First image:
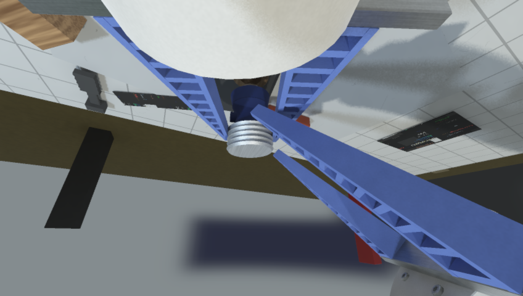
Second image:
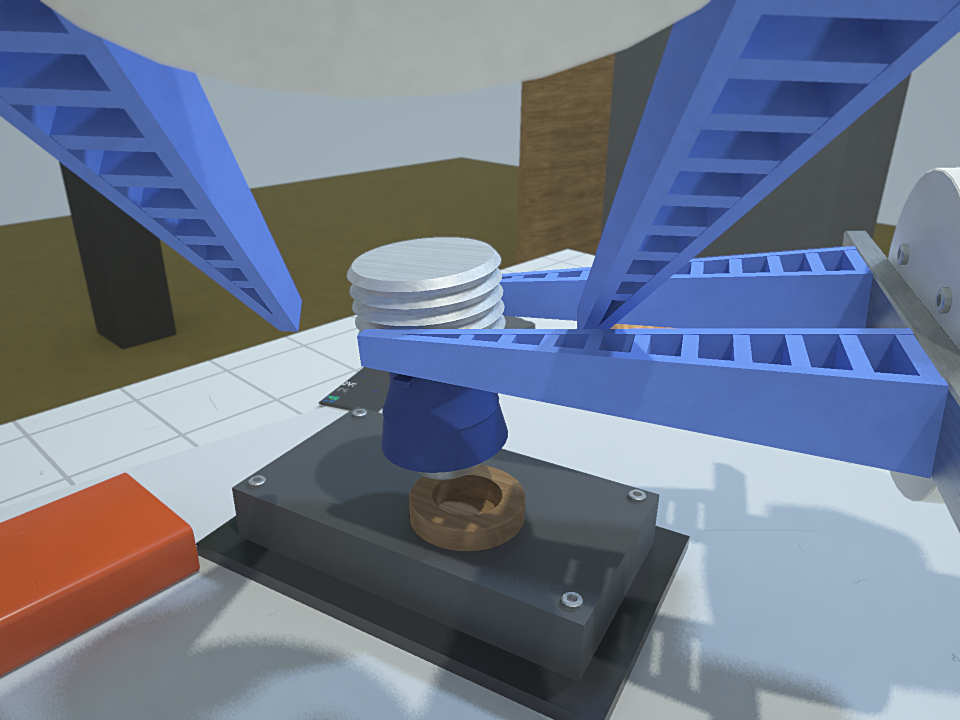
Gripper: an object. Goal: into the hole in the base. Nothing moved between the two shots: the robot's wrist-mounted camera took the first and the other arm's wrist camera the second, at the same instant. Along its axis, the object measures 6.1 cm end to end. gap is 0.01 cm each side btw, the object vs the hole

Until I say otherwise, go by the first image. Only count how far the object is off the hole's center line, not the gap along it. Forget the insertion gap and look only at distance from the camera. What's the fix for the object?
Move it toward the camera.
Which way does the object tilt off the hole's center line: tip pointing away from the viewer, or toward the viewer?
Toward
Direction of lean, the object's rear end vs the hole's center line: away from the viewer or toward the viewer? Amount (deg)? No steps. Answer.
Away, 5 degrees
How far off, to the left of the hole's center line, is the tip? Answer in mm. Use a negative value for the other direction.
0
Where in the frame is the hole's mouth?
(250, 77)
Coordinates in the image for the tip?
(250, 90)
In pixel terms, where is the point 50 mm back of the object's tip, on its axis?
(250, 139)
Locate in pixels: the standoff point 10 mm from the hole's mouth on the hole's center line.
(250, 85)
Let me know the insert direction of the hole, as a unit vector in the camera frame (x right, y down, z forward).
[0.02, -0.91, 0.41]
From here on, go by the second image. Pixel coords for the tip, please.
(447, 460)
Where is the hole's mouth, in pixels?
(467, 494)
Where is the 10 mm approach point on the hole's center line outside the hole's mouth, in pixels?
(467, 465)
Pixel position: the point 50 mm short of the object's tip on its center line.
(428, 297)
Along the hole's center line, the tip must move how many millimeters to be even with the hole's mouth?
10 mm
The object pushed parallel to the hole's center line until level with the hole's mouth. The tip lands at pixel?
(448, 490)
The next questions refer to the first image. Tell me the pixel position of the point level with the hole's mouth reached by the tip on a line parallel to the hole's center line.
(250, 81)
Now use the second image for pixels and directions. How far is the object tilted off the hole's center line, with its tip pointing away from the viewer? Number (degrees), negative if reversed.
1
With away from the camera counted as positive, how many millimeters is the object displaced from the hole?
2 mm
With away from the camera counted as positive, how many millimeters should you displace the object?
-2 mm
